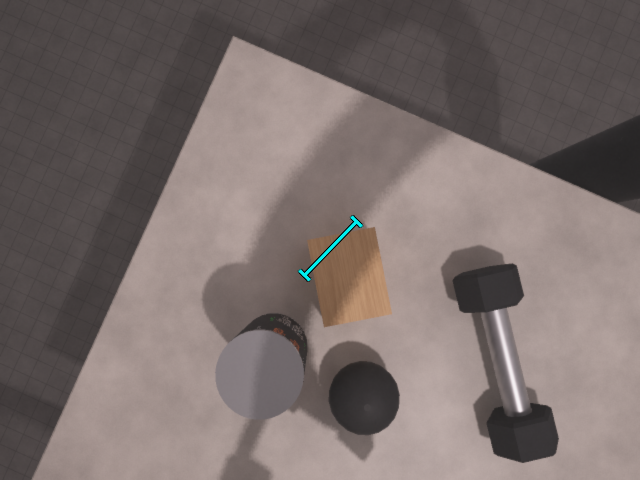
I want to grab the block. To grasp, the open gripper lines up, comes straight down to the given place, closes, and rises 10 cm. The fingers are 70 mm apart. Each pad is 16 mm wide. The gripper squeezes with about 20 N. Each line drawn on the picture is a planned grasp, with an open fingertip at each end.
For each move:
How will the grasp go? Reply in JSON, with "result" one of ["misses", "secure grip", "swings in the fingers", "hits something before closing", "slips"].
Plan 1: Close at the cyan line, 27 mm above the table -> {"result": "slips"}
